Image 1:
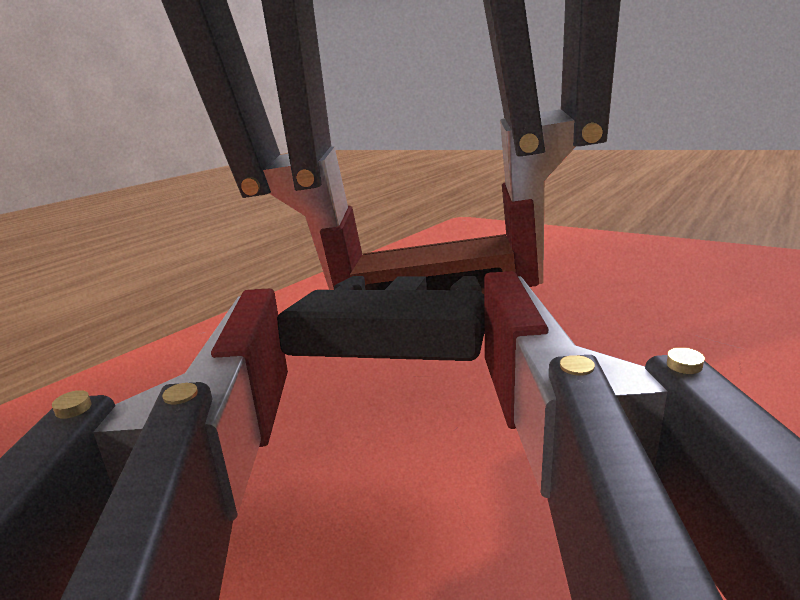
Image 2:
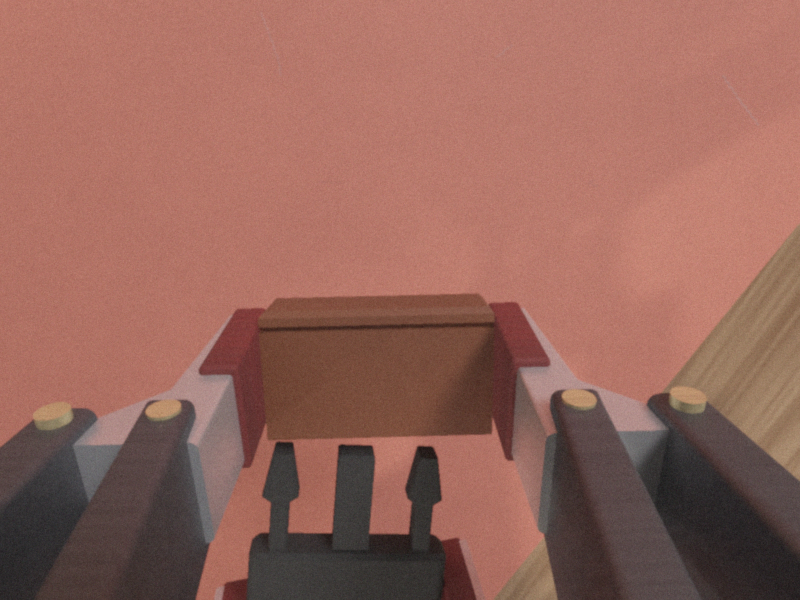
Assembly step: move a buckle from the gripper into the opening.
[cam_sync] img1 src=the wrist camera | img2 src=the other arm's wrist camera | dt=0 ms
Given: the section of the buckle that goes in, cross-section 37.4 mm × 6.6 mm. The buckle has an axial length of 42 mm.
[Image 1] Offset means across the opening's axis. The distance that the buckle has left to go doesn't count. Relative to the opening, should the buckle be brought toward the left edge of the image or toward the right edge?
It should be brought toward the right edge.
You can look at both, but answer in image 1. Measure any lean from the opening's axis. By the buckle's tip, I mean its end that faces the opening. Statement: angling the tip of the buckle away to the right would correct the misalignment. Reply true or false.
false
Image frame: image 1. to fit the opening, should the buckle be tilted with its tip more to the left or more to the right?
left
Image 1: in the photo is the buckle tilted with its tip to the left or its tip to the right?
right
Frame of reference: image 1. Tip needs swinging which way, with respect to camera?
Toward the camera.
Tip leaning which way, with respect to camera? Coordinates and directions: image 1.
Away from the camera.
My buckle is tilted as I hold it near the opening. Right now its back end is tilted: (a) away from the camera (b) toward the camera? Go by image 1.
b
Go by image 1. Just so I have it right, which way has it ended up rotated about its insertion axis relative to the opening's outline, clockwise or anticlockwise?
Clockwise
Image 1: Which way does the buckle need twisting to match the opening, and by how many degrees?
Counterclockwise, 6°
